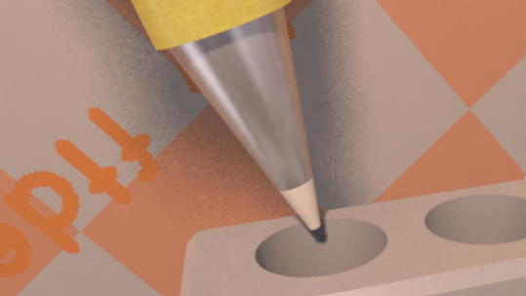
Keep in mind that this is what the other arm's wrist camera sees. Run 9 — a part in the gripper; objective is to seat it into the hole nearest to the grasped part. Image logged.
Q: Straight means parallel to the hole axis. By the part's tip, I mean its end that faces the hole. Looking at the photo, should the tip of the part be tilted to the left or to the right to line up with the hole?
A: To the left.
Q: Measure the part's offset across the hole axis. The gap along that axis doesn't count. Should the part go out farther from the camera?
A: No
